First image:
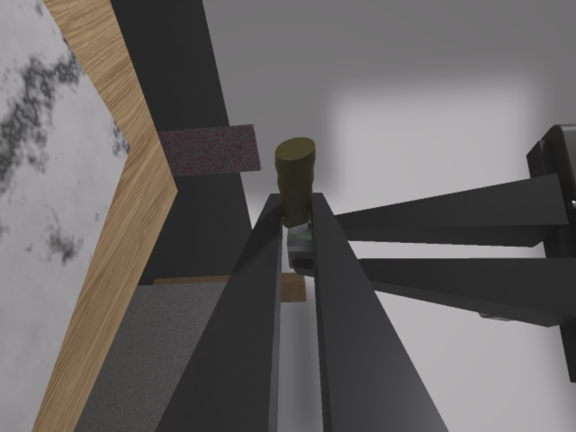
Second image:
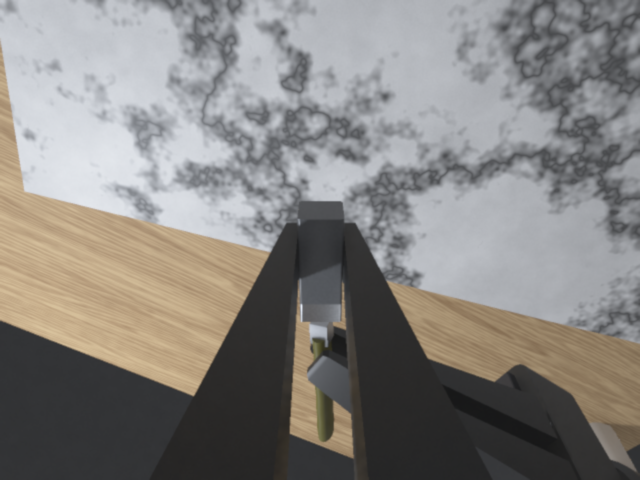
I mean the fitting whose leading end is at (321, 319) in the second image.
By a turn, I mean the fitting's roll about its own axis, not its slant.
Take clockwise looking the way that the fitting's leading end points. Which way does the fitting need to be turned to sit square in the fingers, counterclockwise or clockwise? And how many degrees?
clockwise, 17°
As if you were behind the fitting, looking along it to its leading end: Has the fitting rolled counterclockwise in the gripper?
yes
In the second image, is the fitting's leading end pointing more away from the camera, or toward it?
toward
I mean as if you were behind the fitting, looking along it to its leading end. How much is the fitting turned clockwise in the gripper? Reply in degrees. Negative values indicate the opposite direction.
-17
